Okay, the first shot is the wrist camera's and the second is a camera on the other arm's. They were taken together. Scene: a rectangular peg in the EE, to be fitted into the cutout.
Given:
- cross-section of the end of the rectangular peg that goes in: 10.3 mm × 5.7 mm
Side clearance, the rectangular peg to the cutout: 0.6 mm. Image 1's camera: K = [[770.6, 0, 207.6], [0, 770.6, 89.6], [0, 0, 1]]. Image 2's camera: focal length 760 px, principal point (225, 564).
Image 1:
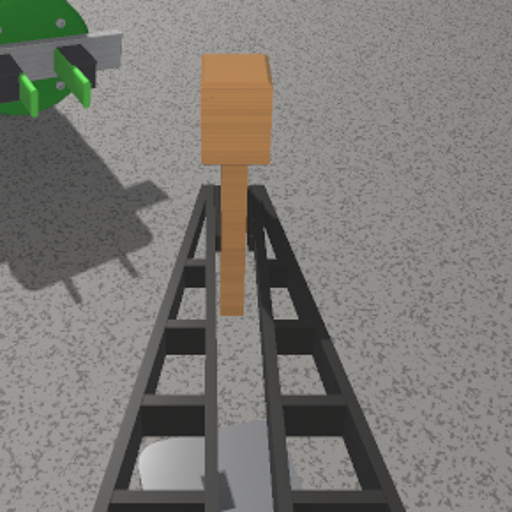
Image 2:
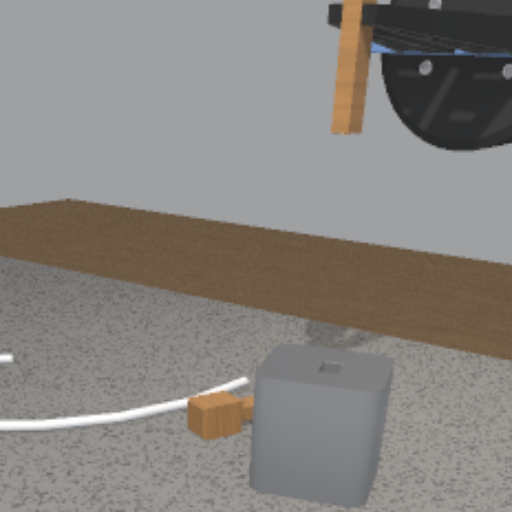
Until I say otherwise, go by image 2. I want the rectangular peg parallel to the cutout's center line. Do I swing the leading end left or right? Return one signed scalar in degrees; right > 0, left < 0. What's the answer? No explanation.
0
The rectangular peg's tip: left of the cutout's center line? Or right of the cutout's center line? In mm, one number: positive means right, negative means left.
-3.2
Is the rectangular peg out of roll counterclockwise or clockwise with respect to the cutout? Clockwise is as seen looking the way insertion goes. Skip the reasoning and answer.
Clockwise
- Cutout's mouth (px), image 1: (218, 491)
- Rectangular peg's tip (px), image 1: (231, 301)
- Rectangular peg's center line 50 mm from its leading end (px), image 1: (234, 129)
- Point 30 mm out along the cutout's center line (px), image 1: (218, 422)
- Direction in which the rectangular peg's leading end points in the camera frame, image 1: [0.00, 0.87, 0.48]
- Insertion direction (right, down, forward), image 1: [0.00, 0.87, 0.48]
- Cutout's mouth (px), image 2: (330, 367)
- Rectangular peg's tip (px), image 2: (346, 133)
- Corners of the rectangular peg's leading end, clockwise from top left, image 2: (330, 133), (344, 131), (361, 133), (348, 134)
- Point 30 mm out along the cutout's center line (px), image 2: (340, 280)
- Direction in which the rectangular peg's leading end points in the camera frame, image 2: [-0.03, 0.84, 0.54]
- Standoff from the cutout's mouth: 73.2 mm
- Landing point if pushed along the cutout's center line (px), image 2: (321, 366)
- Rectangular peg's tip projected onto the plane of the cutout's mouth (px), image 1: (227, 486)
